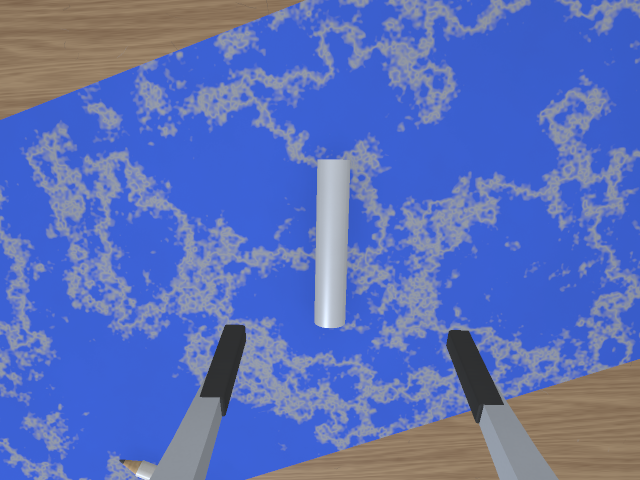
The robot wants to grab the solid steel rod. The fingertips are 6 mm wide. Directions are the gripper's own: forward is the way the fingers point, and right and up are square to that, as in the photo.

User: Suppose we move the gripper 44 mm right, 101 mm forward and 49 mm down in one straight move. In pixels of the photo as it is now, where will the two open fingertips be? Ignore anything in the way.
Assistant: (341, 299) and (463, 302)

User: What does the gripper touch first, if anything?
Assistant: The solid steel rod

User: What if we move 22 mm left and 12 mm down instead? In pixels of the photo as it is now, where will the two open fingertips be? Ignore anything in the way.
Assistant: (196, 355) and (391, 360)

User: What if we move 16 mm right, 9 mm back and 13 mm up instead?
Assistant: (281, 321) and (499, 326)

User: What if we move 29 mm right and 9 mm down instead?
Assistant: (316, 352) and (514, 357)

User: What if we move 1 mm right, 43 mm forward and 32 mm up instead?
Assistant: (259, 220) and (435, 224)
